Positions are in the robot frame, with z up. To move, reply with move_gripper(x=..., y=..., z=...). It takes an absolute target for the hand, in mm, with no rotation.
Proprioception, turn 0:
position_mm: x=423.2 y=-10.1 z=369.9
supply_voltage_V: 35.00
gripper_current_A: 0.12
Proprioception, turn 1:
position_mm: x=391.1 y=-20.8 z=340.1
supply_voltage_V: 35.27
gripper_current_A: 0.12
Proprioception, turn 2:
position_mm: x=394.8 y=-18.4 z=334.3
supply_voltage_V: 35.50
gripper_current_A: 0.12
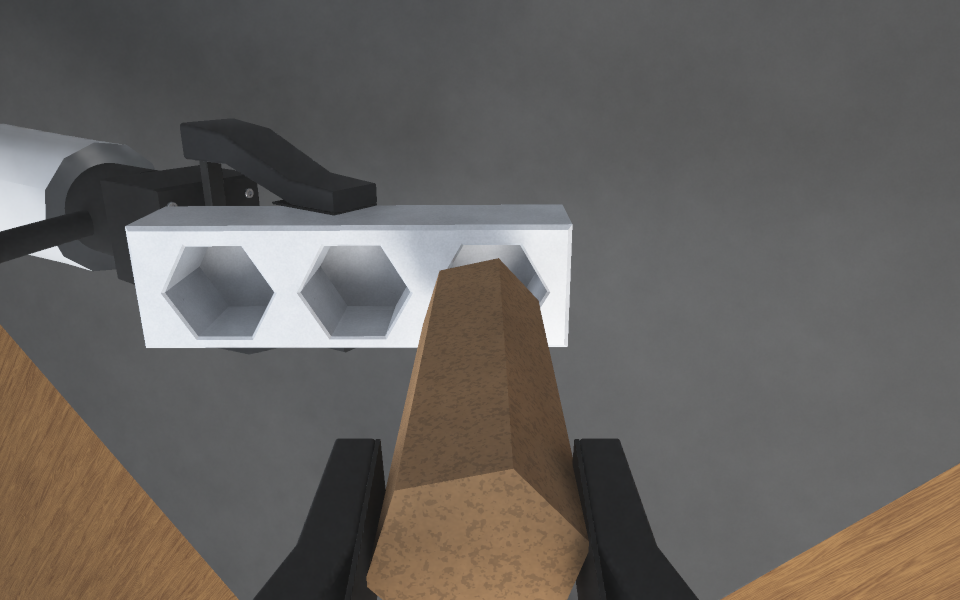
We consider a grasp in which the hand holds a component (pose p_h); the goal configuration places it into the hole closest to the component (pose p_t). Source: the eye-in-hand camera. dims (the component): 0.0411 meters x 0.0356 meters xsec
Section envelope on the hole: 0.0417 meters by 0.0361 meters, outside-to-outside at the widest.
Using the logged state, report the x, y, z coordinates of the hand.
x=394.8 y=-18.4 z=334.3
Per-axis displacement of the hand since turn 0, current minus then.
x=-28.4 y=-8.3 z=-35.6
